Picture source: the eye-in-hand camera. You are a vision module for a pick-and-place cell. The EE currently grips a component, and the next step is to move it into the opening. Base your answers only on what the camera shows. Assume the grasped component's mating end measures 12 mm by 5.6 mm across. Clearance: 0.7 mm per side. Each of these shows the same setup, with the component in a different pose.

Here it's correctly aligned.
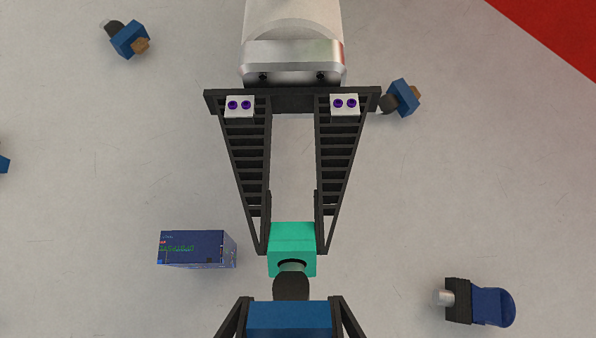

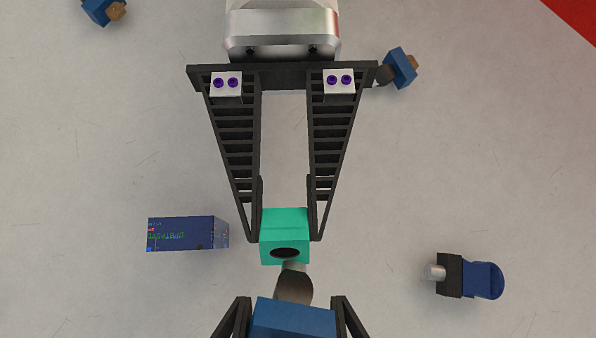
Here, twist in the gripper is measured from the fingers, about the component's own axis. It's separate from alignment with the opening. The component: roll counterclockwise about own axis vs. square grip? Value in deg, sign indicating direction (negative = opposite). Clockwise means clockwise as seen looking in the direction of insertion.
-15
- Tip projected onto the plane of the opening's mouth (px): (294, 261)
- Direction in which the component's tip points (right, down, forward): [0.04, -0.52, 0.85]
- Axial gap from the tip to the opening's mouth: 2 mm
